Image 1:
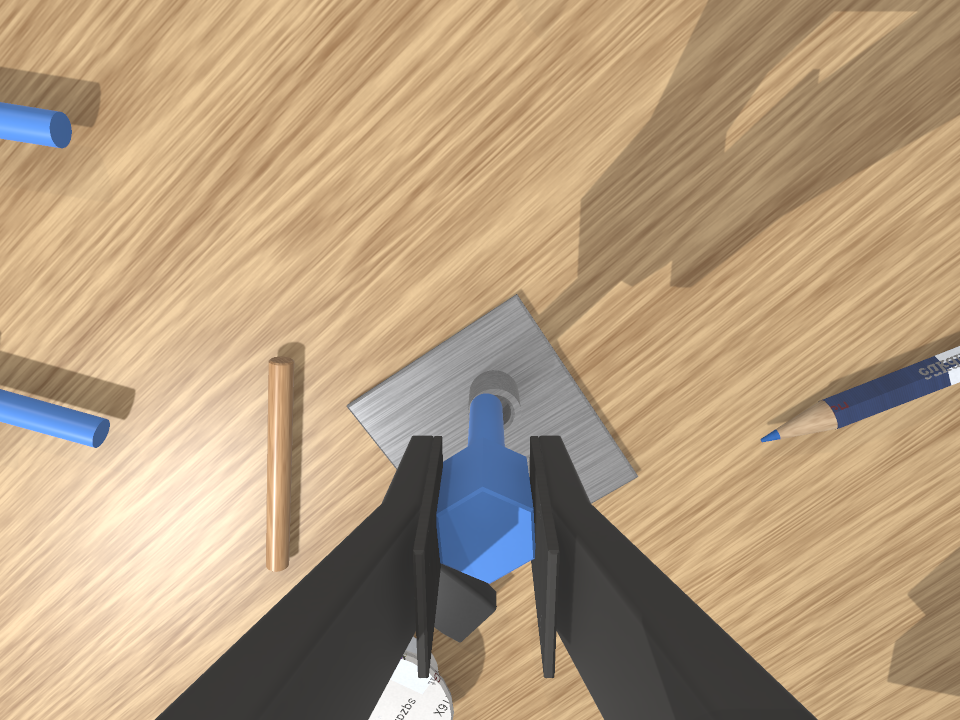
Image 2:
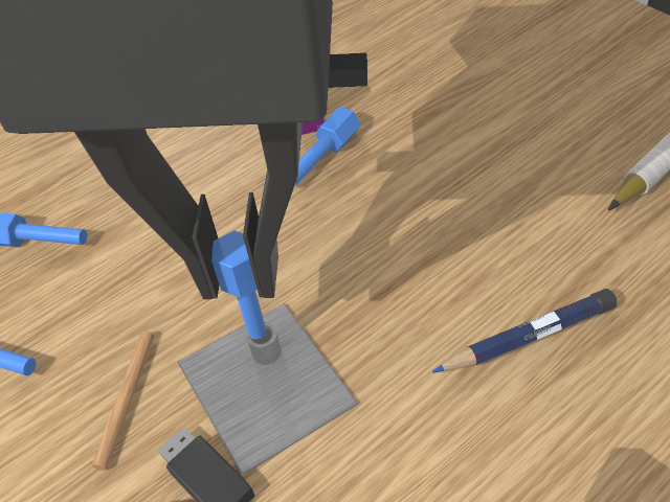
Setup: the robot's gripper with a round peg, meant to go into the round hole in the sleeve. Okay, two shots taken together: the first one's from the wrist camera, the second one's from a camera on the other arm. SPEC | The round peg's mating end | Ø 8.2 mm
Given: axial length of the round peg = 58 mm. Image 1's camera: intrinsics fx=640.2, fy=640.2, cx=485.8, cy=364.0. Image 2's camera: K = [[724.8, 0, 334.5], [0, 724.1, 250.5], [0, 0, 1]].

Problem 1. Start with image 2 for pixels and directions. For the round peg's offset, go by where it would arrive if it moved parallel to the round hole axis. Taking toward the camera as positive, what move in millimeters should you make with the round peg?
2.1 mm

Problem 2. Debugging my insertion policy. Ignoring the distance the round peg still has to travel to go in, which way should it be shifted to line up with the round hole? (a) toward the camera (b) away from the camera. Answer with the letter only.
a
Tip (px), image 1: (486, 408)
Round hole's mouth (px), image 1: (494, 413)
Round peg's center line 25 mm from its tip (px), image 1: (486, 452)
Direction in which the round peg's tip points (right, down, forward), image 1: [0.00, -0.31, 0.95]
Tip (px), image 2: (257, 331)
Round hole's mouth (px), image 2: (261, 334)
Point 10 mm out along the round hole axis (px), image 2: (258, 321)
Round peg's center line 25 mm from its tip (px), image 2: (247, 298)
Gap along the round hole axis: 0.2 mm
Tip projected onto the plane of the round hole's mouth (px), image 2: (257, 331)
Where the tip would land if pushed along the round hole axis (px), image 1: (486, 408)
